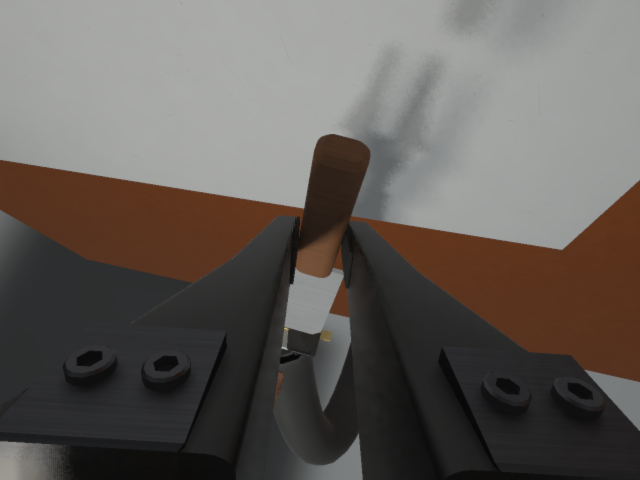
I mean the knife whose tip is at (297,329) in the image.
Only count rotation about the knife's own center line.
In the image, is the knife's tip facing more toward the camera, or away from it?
Away
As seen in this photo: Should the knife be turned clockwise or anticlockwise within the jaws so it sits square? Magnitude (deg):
Anticlockwise, 10°
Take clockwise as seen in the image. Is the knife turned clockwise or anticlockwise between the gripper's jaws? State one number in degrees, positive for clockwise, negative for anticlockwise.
10
